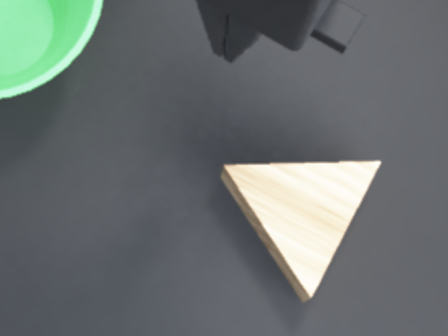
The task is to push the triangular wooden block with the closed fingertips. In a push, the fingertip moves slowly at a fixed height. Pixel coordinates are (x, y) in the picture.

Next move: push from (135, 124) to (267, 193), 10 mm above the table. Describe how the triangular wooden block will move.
It slides along with almost no turn.
